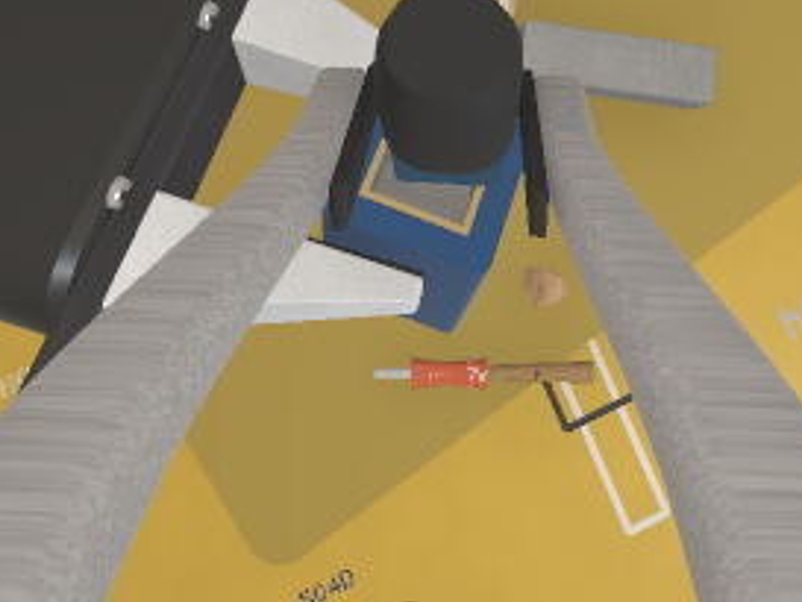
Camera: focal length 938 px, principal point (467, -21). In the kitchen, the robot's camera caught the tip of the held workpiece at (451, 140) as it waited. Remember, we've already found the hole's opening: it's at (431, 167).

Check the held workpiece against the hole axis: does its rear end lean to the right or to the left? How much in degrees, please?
Left, 7 degrees
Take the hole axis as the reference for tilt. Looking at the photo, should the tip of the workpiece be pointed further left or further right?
It should be pointed further left.
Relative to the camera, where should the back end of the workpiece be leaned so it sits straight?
Away from the camera
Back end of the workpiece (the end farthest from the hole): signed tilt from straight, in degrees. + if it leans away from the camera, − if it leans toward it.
-2°
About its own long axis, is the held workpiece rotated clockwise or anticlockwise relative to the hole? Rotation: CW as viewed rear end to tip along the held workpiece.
Anticlockwise
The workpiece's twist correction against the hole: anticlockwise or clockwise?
The twist correction is clockwise.
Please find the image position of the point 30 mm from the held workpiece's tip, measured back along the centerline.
(448, 51)
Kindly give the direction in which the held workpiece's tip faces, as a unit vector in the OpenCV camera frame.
[0.00, 0.50, 0.86]
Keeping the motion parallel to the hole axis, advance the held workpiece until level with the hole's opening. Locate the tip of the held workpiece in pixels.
(442, 169)
